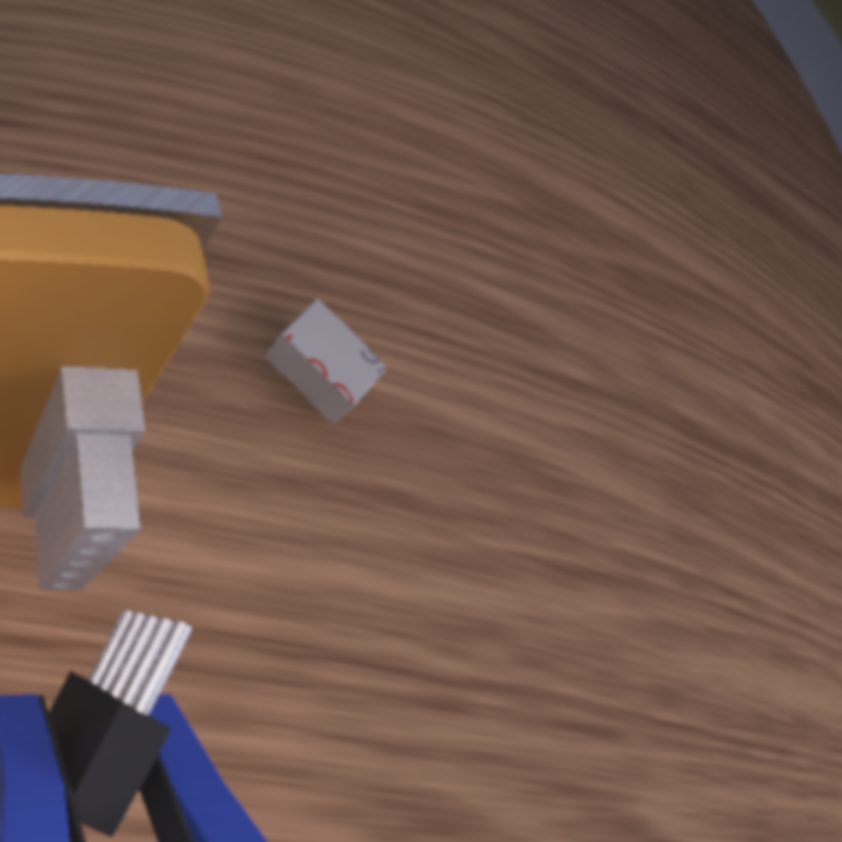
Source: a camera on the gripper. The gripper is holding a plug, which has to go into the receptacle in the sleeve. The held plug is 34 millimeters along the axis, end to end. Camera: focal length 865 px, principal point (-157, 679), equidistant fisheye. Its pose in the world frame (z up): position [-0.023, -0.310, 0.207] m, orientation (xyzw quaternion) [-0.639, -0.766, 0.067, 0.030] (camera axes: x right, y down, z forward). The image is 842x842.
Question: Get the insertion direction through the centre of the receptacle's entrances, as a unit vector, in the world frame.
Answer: [-0.98, -0.18, 0.00]

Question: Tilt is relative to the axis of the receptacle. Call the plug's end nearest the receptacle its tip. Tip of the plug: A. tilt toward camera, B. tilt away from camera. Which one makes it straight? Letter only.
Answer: B

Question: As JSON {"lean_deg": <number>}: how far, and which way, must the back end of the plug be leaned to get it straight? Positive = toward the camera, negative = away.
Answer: {"lean_deg": 8}

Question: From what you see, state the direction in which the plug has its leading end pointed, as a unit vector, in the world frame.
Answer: [-0.93, 0.28, 0.25]

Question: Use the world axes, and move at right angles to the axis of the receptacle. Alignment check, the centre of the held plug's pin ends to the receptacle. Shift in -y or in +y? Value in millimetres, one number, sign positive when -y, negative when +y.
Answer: +10.6

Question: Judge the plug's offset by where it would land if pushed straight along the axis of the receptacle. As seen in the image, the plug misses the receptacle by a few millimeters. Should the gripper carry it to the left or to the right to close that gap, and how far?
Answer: To the left, 12.0 mm

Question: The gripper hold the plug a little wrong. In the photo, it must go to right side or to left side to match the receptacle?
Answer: Left side

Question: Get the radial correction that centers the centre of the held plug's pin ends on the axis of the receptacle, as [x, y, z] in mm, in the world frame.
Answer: [2.0, -10.6, -5.8]

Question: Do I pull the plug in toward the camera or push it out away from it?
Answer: Push it out away from the camera, 2.6 mm.

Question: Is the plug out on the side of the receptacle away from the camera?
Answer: No

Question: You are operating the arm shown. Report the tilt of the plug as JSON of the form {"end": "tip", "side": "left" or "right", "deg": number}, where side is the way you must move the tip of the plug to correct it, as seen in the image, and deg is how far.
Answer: {"end": "tip", "side": "left", "deg": 30}

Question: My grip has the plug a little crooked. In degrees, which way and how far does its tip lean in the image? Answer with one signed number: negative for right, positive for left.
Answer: -30°
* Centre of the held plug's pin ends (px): (154, 617)
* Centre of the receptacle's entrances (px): (83, 562)
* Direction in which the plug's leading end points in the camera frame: [0.44, -0.89, -0.14]
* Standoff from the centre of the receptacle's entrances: 11.3 mm
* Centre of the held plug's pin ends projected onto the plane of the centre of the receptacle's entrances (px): (149, 555)
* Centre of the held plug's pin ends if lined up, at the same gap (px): (86, 624)
